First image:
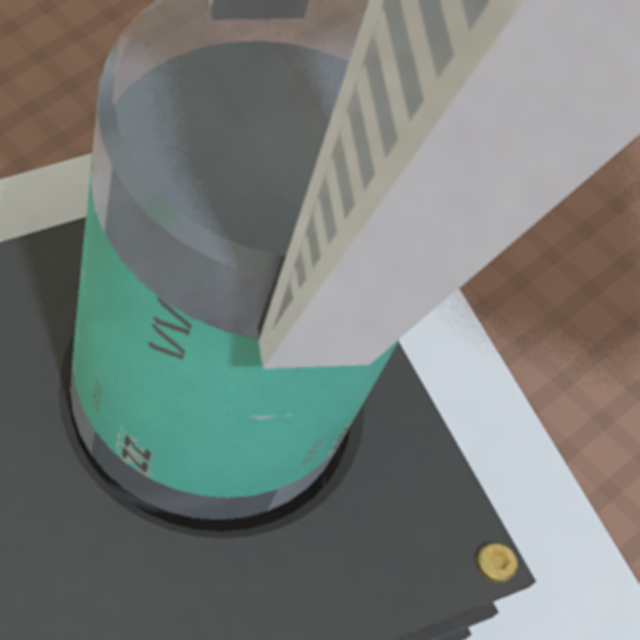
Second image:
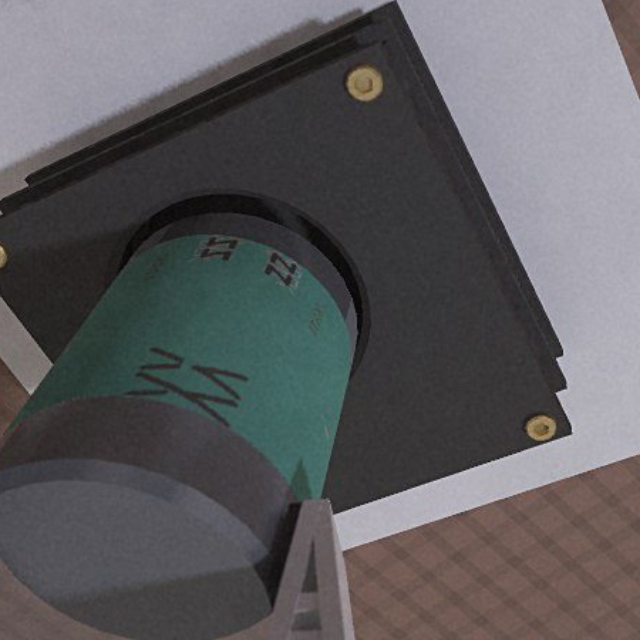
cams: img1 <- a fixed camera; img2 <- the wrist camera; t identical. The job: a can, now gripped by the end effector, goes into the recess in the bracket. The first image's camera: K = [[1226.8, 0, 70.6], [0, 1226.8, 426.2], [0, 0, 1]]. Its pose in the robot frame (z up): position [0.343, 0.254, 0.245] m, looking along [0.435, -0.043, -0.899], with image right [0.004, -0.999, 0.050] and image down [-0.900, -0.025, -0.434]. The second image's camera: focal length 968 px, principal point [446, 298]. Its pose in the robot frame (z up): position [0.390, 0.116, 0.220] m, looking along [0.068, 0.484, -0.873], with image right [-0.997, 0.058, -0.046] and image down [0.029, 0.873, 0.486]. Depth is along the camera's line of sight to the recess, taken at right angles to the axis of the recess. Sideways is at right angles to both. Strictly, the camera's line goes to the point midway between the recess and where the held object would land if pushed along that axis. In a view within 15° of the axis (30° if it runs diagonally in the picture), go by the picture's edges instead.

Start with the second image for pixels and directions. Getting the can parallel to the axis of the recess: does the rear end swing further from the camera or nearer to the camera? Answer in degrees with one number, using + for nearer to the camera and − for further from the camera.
0.2
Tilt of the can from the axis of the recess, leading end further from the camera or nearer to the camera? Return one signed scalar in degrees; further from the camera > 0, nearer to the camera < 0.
-0.2
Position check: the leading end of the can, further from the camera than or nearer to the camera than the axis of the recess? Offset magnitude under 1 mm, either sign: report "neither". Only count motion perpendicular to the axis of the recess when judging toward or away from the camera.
neither
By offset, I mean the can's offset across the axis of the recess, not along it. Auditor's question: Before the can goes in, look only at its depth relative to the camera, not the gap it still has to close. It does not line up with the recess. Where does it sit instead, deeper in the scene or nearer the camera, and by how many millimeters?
Deeper in the scene, 0.7 mm
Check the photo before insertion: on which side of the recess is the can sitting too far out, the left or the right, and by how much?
The right, 0.9 mm
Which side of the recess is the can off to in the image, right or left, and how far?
Right, 0.9 mm
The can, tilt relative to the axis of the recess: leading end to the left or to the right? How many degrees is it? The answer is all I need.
left, 0.2°
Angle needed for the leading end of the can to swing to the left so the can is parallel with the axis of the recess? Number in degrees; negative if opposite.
-0.2
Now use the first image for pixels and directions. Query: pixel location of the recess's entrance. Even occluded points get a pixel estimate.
[211, 394]
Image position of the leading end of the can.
[206, 395]
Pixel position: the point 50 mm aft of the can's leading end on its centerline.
[254, 245]
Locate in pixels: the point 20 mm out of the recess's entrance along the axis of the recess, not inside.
[229, 341]
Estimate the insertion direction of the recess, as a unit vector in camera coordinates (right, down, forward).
[-0.05, 0.43, 0.90]
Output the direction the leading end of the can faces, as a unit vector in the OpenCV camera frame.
[-0.04, 0.43, 0.90]
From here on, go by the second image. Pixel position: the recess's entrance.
[237, 312]
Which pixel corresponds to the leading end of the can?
[240, 317]
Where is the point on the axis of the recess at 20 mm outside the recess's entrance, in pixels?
[213, 362]
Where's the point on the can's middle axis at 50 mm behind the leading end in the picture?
[173, 465]
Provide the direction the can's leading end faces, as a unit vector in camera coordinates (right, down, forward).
[0.04, -0.49, 0.87]
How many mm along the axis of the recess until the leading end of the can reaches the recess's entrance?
0.3 mm
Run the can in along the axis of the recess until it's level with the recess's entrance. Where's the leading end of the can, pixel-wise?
[240, 316]
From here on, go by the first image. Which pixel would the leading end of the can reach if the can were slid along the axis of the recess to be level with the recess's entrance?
[206, 396]
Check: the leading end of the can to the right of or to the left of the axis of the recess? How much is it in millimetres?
left, 0.9 mm
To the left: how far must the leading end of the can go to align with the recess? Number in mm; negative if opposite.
-0.9
